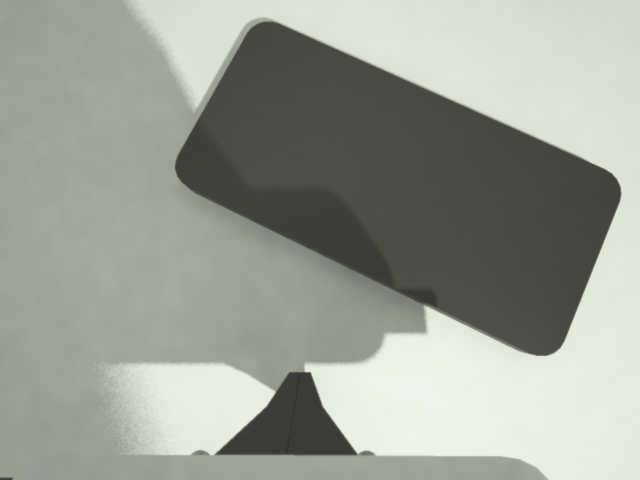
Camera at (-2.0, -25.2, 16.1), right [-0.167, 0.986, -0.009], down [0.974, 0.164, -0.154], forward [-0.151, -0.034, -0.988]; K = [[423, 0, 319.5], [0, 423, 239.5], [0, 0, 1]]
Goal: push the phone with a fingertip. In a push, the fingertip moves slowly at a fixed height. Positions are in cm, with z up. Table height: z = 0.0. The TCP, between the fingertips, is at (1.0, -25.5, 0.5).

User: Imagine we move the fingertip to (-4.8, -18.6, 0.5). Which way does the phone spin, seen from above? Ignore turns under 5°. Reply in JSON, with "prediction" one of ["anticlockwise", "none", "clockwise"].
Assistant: {"prediction": "anticlockwise"}

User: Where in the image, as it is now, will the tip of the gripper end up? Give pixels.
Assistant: (512, 258)
